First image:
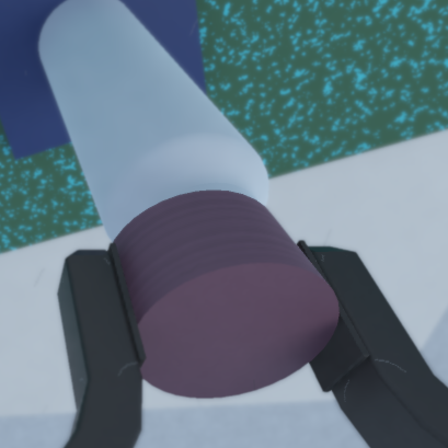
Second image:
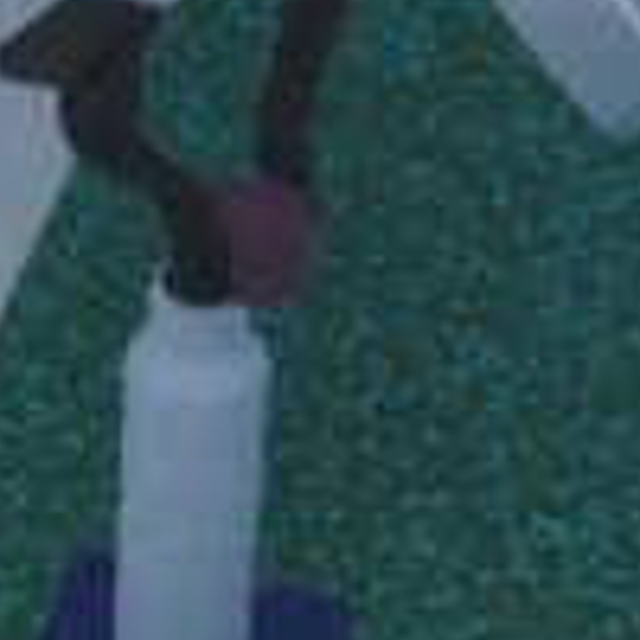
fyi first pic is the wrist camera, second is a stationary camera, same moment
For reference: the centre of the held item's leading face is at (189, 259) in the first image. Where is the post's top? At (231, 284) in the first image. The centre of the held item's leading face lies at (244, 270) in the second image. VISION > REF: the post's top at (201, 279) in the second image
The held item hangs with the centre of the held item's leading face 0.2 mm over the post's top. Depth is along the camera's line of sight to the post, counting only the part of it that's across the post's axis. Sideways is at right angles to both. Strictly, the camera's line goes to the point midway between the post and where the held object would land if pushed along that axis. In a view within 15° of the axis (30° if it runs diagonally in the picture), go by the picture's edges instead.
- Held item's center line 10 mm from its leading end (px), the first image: (218, 313)
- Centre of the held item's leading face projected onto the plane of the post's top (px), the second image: (244, 270)
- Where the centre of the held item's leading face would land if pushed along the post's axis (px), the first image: (188, 258)
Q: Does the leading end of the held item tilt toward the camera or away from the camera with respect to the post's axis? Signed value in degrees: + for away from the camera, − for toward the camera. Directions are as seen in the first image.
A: 0
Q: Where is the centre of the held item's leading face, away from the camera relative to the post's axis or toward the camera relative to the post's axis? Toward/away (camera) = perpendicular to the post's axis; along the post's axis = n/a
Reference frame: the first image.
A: Toward
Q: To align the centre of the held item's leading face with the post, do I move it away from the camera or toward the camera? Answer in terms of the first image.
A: Away
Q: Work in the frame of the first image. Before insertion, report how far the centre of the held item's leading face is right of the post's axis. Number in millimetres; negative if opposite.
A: -3
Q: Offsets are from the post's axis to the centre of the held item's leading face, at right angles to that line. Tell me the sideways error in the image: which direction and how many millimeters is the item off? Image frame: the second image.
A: Right, 8 mm
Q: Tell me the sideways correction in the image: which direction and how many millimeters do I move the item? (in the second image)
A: Left, 8 mm
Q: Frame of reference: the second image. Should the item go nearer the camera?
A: Yes
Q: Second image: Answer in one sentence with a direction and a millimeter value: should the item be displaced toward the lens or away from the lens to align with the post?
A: It should be displaced 3 mm toward the lens.
